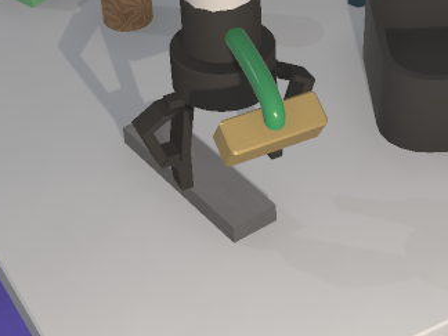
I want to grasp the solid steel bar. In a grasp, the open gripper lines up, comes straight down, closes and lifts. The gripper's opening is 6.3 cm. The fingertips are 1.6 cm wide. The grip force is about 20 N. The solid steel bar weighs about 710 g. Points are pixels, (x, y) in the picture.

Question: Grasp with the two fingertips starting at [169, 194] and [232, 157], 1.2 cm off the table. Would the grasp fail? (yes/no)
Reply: no
